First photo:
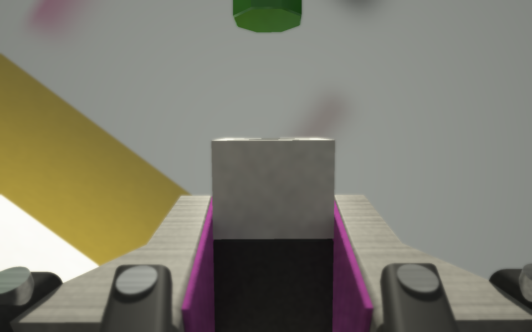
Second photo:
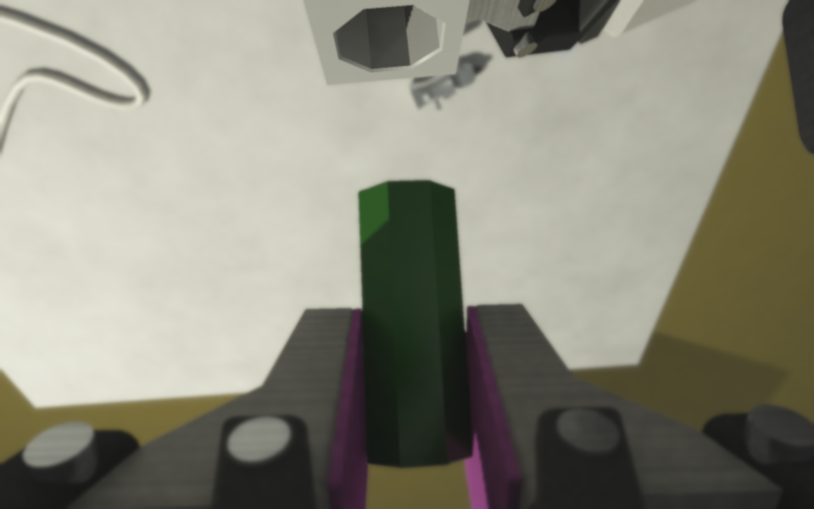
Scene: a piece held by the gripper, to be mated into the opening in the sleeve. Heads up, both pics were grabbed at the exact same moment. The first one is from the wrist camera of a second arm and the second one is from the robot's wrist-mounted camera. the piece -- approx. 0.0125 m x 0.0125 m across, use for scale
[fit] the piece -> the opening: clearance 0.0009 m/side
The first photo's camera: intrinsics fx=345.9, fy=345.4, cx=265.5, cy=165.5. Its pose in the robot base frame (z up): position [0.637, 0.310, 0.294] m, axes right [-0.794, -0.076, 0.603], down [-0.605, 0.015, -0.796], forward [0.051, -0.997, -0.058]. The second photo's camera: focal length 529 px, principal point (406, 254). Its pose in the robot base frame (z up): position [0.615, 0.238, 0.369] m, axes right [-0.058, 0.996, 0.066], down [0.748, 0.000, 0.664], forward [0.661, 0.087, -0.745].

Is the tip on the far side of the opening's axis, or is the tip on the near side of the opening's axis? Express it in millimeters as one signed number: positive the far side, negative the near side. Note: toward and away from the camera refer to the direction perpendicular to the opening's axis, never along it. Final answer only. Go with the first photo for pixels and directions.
0.0
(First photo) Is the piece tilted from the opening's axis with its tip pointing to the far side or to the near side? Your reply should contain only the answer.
Near side
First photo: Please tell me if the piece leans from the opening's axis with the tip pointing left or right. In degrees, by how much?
0°
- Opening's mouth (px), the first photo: (271, 139)
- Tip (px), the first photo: (267, 21)
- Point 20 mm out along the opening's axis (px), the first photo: (271, 33)
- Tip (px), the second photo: (405, 194)
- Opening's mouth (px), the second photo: (389, 42)
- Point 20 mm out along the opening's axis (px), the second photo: (403, 178)
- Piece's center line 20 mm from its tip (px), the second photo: (413, 347)
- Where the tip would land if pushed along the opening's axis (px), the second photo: (390, 45)
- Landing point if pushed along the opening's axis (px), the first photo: (268, 139)
